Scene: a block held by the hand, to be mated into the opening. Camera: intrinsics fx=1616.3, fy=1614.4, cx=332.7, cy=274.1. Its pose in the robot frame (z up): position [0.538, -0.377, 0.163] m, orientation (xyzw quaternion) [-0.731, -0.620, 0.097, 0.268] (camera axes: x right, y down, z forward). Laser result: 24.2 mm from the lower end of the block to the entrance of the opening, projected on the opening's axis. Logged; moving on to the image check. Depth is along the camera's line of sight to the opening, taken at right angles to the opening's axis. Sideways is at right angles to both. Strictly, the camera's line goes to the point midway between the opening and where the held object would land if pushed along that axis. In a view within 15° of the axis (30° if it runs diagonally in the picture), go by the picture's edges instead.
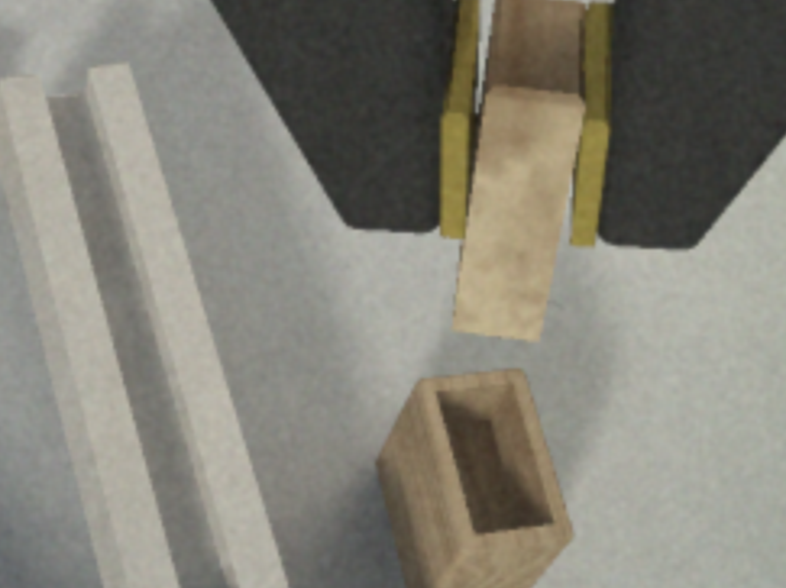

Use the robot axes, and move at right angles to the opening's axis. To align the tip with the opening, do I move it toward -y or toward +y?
+y
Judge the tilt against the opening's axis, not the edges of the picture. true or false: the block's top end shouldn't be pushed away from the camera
true
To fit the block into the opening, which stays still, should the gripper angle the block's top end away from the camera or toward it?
Angle the top end 12 degrees toward the camera.
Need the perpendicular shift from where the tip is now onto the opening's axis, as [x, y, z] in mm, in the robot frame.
[6.5, 4.9, 0.0]
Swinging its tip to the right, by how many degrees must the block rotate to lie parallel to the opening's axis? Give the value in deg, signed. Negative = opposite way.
-15
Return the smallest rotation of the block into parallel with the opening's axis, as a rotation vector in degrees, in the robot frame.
[-3, 19, 0]
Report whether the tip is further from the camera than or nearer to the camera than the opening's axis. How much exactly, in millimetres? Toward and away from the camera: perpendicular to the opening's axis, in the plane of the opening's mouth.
further, 1.5 mm
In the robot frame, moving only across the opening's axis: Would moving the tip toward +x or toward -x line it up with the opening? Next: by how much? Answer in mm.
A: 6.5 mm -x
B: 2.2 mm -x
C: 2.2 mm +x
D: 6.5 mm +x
D
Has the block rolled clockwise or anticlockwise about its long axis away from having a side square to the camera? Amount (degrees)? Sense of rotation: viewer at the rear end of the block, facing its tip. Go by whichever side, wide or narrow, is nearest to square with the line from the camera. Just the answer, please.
anticlockwise, 4 deg
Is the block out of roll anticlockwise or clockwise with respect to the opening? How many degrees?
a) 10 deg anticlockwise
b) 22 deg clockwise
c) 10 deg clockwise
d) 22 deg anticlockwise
b
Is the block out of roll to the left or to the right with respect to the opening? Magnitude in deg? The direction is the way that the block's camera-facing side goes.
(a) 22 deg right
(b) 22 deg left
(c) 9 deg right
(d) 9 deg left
b
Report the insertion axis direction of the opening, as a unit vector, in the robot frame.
[0.00, 0.00, -1.00]
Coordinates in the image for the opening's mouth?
[494, 456]
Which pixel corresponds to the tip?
[498, 284]
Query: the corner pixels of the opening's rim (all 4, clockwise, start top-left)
[435, 391], [512, 382], [555, 524], [474, 535]
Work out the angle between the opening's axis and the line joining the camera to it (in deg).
30 deg
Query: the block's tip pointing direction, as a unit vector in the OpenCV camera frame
[-0.06, 0.75, 0.66]
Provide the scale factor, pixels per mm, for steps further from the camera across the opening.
8.6
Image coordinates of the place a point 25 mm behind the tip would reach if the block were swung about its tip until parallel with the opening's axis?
[588, 119]
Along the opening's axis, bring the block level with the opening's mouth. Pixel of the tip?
[433, 404]
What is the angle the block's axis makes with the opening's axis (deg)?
19 deg
